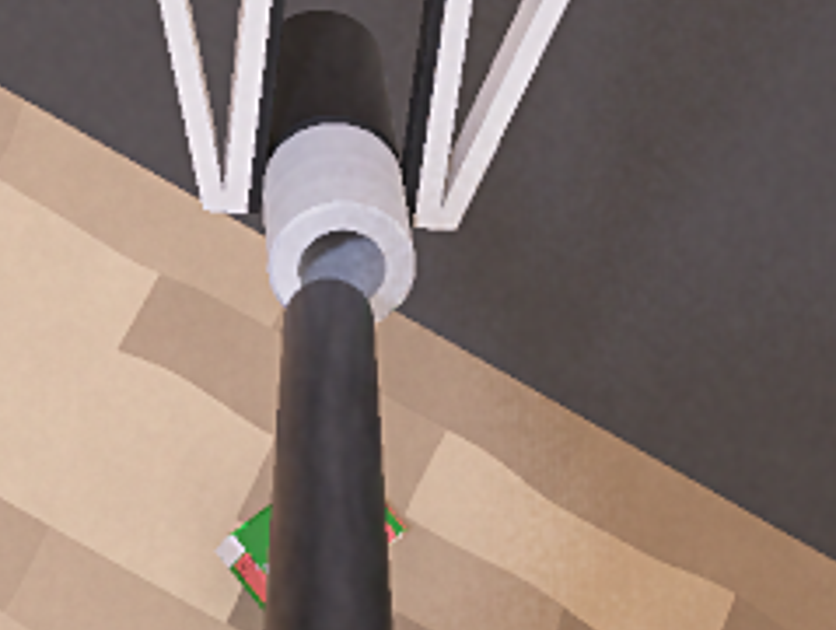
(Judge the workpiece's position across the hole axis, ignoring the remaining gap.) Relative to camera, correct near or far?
Far
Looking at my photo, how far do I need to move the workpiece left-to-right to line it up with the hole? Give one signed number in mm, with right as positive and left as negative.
+1 mm
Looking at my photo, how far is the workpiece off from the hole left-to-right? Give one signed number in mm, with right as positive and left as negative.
-1 mm
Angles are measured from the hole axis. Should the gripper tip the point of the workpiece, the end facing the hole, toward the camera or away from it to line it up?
Toward the camera
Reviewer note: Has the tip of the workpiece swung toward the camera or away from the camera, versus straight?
The tip has swung 15.7° away from the camera.
